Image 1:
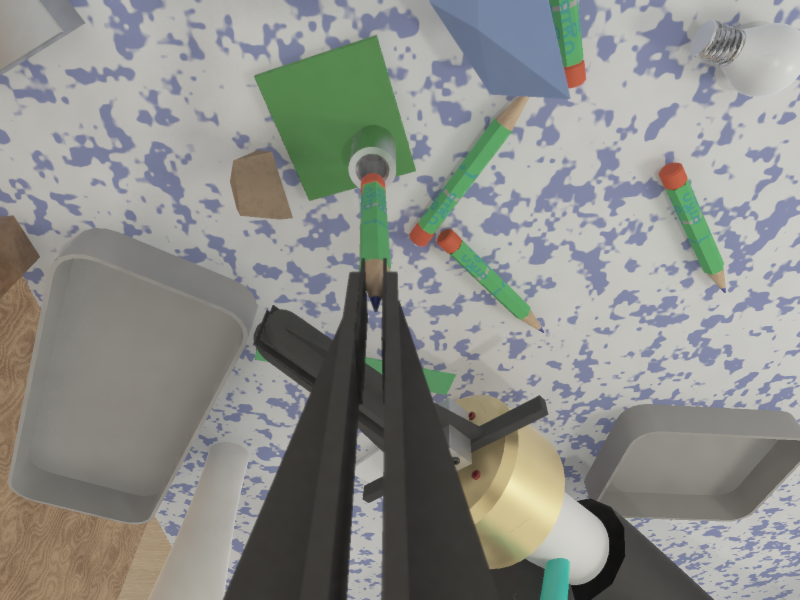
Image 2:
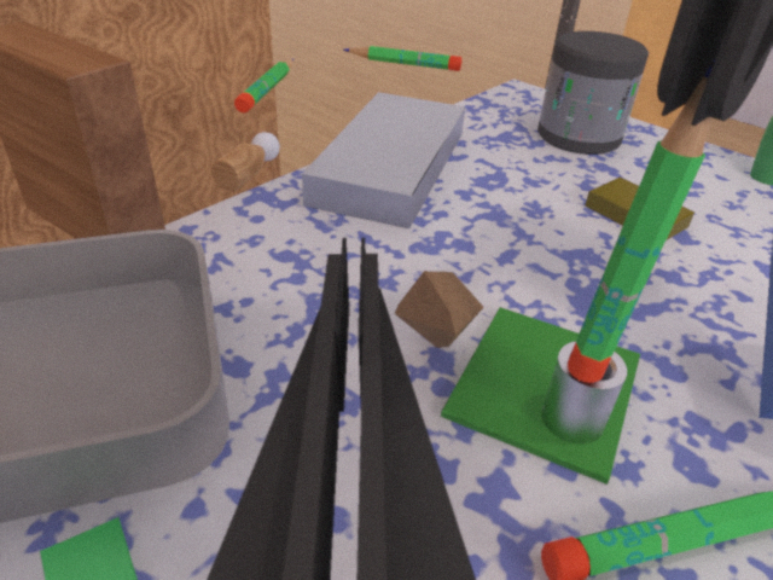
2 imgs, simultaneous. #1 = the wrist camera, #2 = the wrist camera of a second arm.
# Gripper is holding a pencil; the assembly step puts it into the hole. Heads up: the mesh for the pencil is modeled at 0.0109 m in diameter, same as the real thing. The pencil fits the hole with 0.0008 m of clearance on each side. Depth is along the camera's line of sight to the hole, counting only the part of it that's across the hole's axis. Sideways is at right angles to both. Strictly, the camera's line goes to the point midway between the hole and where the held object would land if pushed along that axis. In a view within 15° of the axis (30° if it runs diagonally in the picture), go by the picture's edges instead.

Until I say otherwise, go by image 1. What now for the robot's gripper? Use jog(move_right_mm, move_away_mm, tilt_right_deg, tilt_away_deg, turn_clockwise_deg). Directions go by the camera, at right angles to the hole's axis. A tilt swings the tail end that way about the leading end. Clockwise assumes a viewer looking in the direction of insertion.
jog(-0.6, -6.1, -2, 3, 0)
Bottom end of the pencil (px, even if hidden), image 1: (372, 184)
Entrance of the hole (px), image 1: (372, 170)
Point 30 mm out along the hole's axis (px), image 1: (370, 202)
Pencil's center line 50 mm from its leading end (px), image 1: (374, 238)
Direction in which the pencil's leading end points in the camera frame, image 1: [-0.05, -0.57, 0.82]
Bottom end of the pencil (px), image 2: (583, 371)
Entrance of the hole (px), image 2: (592, 363)
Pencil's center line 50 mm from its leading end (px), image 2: (644, 231)
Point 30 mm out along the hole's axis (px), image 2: (619, 287)
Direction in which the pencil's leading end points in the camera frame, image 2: [-0.11, 0.78, 0.61]
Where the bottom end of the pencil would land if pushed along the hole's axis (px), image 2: (582, 374)
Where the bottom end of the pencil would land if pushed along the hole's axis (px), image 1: (372, 183)
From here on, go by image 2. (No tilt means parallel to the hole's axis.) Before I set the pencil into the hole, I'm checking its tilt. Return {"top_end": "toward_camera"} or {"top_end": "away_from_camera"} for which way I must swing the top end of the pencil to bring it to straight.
{"top_end": "toward_camera"}
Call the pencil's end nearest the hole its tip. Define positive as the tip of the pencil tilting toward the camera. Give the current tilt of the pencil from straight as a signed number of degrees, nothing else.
3
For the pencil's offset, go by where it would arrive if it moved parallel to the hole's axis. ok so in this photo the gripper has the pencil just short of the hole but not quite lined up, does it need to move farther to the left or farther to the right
farther to the right
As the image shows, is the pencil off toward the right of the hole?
No
